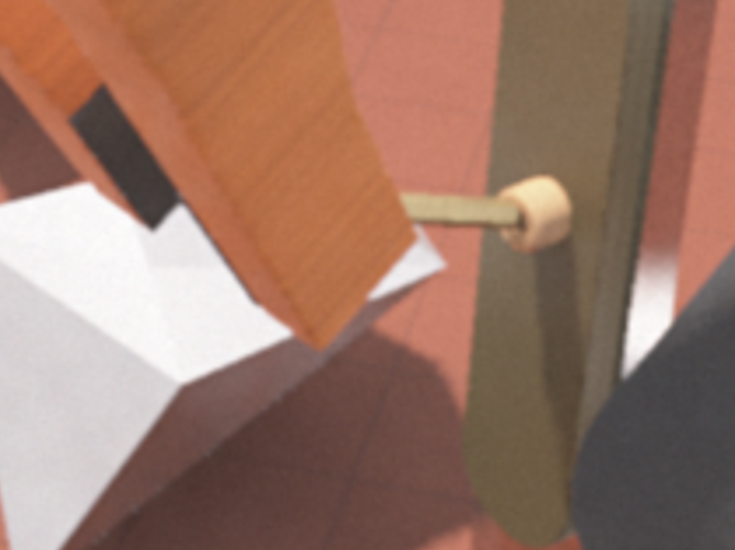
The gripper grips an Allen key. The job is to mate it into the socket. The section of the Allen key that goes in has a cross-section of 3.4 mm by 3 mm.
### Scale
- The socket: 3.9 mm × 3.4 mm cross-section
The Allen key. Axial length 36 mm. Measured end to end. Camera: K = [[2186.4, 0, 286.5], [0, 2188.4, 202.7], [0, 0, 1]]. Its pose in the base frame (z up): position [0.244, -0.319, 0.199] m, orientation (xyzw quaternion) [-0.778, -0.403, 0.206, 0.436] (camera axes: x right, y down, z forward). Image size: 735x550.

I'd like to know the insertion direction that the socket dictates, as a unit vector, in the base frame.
[0.00, 1.00, 0.00]

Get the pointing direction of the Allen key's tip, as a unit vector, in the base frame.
[0.21, 0.94, -0.27]

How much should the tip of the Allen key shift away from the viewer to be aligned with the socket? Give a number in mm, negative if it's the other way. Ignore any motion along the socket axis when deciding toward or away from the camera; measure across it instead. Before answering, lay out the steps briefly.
Tip at (511, 214), socket at (515, 222)
Gap along the axis ≈ 0.6 mm
Pushed straight in, it lands at (515, 212)
Its miss has a component of 3.2 px toward the viewer
Scale that way ≈ 5.25 px/mm
Offset = 3.2 / 5.25 = 0.6 mm
Answer: 0.6

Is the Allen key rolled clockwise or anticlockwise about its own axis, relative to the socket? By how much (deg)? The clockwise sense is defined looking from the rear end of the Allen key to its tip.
Unclear from this view: probably between 10 degrees clockwise and 36 degrees anticlockwise. A closer look or another angle would help.

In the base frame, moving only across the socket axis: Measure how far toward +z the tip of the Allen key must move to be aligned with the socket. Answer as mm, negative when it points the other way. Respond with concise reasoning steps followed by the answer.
Move toward the bottom of the picture ≈ 1.0 mm, along [0.66, 0.00, -0.75]
Move away from the viewer ≈ 0.6 mm, along [-0.75, 0.00, -0.66]
z: 1.0 × -0.75 + 0.6 × -0.66 = -1.1 mm
Answer: -1.1

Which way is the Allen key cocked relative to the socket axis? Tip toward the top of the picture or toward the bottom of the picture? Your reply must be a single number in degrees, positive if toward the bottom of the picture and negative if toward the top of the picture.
20

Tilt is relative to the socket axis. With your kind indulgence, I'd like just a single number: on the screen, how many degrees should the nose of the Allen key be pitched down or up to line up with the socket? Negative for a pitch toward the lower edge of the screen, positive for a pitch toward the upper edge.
+20°

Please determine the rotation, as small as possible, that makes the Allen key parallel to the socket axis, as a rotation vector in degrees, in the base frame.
[16, 0, 12]

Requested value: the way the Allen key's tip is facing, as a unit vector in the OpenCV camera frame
[0.87, 0.04, 0.48]

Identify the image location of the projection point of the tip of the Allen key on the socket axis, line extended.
(511, 223)

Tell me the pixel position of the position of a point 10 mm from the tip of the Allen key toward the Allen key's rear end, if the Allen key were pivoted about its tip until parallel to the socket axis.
(443, 241)
